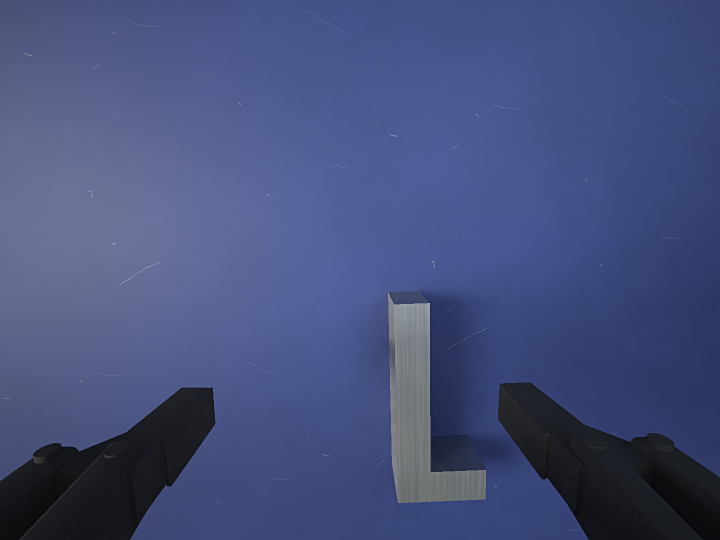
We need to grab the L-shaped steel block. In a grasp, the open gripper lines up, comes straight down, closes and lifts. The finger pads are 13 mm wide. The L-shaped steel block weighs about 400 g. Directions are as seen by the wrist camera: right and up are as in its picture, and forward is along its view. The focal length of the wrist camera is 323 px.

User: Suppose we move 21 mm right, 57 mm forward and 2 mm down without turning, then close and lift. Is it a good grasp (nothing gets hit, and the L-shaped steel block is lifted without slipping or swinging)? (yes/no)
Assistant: yes
